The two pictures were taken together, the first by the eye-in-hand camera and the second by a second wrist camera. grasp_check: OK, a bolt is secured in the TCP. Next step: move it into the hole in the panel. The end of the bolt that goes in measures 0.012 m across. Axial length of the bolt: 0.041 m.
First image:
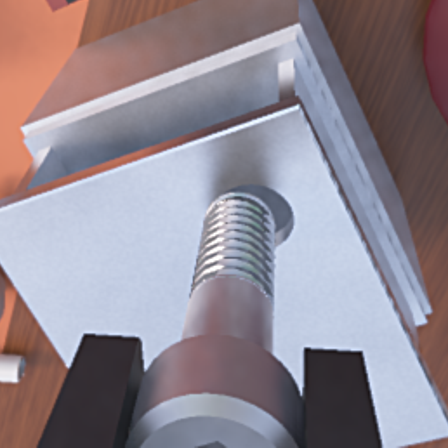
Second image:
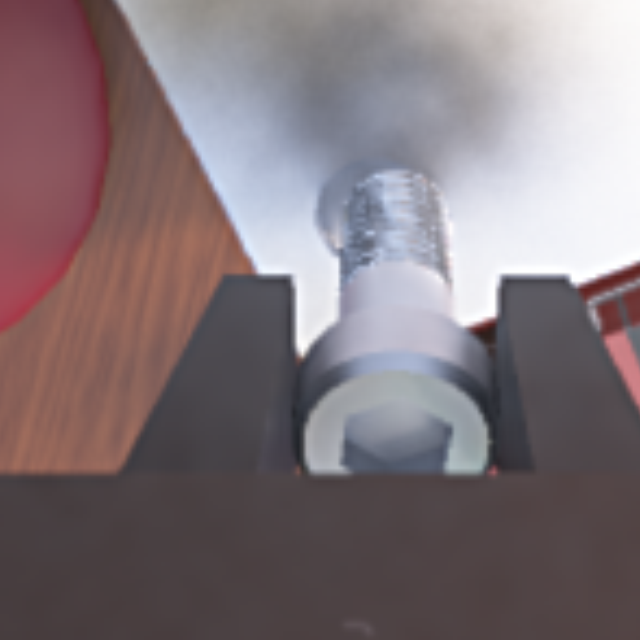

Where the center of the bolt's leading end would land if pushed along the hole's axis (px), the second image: x=396, y=213
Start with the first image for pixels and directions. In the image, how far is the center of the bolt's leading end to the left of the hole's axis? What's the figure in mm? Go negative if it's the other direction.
2.2
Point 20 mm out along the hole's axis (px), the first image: x=247, y=329
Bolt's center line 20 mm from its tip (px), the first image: x=229, y=319
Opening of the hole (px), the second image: x=376, y=216
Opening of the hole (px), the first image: x=253, y=218
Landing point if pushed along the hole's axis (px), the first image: x=240, y=219
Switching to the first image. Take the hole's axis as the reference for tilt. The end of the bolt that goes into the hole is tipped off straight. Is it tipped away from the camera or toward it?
away
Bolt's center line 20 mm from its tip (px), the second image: x=396, y=316
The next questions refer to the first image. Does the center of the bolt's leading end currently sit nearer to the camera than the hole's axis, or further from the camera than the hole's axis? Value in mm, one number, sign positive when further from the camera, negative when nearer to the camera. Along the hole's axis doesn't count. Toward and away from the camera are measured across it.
0.5
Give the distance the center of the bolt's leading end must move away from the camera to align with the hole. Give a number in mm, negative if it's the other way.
-0.5
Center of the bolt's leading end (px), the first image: x=239, y=223
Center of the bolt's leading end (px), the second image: x=396, y=216
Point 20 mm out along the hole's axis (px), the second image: x=373, y=293
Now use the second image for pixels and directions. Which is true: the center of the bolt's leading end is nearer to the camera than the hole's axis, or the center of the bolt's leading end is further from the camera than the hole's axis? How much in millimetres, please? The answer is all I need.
Nearer, 0.3 mm
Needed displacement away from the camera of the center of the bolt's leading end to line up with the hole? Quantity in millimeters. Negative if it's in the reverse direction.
0.3
